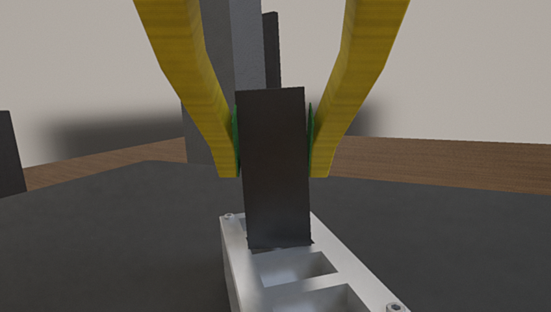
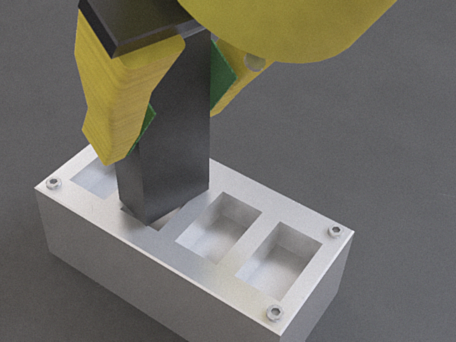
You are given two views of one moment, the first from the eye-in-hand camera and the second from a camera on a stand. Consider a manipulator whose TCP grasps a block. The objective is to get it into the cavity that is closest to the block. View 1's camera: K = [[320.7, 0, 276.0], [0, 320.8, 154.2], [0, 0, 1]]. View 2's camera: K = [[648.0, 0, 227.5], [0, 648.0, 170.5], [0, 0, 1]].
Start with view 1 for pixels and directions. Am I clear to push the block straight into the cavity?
Not yet. Roll the block 15° counterclockwise, as seen from its upper end. Then slide it straight in.
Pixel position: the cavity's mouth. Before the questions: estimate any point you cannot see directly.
(279, 240)
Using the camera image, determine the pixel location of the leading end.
(279, 239)
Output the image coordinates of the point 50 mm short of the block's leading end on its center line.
(273, 142)
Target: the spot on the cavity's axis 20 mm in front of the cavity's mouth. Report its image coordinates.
(277, 202)
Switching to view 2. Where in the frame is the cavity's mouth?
(164, 195)
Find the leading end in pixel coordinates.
(164, 194)
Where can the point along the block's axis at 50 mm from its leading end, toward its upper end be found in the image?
(158, 93)
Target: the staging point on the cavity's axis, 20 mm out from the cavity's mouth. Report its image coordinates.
(163, 159)
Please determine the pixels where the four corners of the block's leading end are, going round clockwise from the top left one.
(119, 200), (181, 165), (209, 189), (146, 227)
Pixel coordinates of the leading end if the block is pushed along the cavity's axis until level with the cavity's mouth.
(164, 195)
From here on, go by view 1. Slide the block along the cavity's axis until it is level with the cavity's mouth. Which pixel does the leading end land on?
(279, 240)
